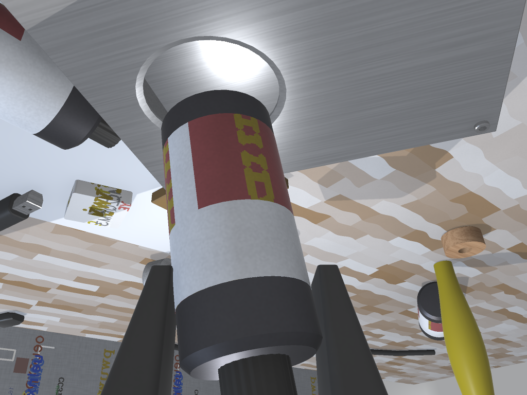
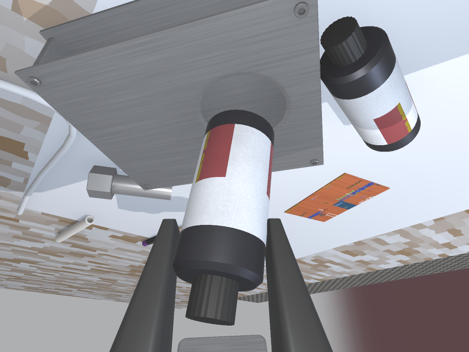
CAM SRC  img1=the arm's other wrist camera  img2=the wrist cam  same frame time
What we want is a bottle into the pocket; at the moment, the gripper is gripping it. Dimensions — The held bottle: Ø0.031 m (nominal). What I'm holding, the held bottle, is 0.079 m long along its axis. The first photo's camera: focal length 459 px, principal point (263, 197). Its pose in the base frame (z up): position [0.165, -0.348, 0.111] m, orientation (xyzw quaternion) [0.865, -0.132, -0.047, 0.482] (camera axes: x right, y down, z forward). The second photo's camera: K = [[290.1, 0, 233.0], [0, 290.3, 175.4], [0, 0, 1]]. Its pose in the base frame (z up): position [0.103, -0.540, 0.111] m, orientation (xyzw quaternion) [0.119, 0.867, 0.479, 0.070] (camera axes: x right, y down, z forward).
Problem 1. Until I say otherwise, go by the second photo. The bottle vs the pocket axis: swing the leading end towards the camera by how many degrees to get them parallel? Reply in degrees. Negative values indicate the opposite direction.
1

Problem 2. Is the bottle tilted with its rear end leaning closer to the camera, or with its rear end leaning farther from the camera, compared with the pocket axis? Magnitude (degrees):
1° closer

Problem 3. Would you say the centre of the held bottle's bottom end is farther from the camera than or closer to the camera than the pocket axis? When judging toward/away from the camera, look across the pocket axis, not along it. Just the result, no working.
farther

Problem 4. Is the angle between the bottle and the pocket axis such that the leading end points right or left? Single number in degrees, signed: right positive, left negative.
7

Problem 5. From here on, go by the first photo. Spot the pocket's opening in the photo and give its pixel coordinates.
(212, 97)

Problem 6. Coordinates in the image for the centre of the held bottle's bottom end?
(215, 124)

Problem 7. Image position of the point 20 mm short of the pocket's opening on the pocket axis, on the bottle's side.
(211, 149)

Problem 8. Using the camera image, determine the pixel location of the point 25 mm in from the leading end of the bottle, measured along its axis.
(227, 197)

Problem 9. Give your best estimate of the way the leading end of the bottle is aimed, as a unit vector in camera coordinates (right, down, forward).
[-0.17, -0.84, 0.51]

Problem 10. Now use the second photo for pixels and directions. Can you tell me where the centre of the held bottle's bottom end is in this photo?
(240, 131)

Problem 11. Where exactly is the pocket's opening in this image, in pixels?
(243, 111)

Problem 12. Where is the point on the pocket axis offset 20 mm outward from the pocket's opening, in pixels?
(243, 144)

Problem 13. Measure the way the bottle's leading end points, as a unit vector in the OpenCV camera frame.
[0.14, -0.83, 0.54]

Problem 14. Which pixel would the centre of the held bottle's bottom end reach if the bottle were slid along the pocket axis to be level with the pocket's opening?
(240, 113)

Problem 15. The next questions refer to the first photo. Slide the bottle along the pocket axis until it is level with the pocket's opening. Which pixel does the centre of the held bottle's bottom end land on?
(216, 94)

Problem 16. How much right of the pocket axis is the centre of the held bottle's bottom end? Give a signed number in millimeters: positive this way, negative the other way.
1

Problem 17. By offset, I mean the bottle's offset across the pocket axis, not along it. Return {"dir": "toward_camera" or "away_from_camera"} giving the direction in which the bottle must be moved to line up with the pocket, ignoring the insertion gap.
{"dir": "away_from_camera"}

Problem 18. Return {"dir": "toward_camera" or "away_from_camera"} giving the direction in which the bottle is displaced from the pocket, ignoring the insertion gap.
{"dir": "toward_camera"}
